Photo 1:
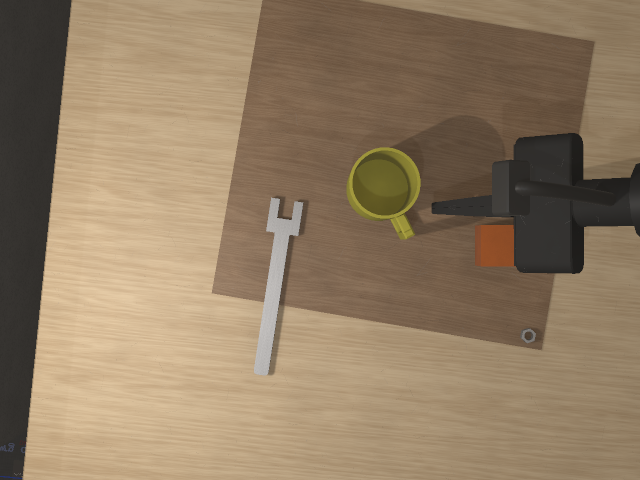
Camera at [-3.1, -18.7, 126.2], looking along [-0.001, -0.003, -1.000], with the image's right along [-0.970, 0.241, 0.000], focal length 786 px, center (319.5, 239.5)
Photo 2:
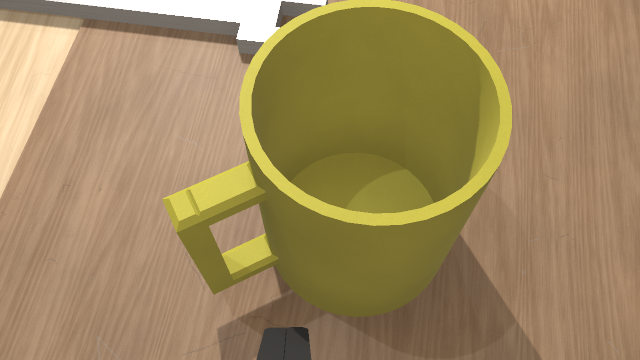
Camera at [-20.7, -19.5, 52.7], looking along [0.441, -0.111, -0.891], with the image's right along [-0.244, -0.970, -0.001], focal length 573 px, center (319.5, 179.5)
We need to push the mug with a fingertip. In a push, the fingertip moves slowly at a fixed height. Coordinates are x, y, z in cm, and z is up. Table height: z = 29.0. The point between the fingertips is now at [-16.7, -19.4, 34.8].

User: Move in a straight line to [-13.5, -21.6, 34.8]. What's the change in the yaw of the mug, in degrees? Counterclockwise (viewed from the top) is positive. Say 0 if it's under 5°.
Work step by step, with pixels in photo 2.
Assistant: The push goes from [286, 333] to [329, 222].
In photo 2, it goes mostly up.
The center of mass is at [348, 191]. Projected to the push's height, it's at [350, 172].
The push's line passes through the center of mass.
Pushing up, through the center of mass, slides it with almost no turn.
Answer: 0
